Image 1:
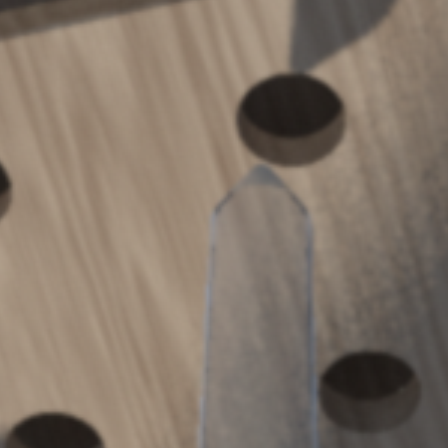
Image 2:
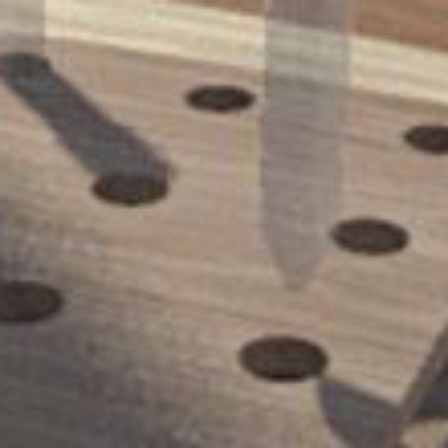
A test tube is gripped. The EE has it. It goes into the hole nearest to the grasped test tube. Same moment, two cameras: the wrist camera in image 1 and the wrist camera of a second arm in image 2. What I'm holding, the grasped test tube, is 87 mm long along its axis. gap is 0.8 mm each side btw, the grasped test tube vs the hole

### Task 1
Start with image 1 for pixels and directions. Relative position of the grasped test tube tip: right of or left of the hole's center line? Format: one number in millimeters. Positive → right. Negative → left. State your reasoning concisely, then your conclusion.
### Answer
Tip at (261, 174), hole at (291, 120)
Gap along the axis ≈ 8.2 mm
Pushed straight in, it lands at (262, 126)
Its miss has a component of 29.2 px left
Scale that way ≈ 10.07 px/mm
Offset = 29.2 / 10.07 = 2.9 mm
Final answer: -2.9
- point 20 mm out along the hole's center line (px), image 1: (292, 243)
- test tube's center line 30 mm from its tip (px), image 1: (258, 386)
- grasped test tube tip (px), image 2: (295, 287)
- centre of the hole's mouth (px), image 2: (283, 358)
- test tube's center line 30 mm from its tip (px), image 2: (307, 52)
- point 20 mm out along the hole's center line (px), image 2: (291, 209)
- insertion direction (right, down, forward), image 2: [-0.02, 0.78, 0.62]
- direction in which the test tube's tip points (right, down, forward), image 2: [-0.02, 0.78, 0.62]
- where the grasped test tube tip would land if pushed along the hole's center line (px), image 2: (291, 347)

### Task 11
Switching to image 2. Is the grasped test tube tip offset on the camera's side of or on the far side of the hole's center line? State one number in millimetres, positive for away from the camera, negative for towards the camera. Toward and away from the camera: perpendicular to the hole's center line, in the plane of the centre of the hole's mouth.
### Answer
2.8
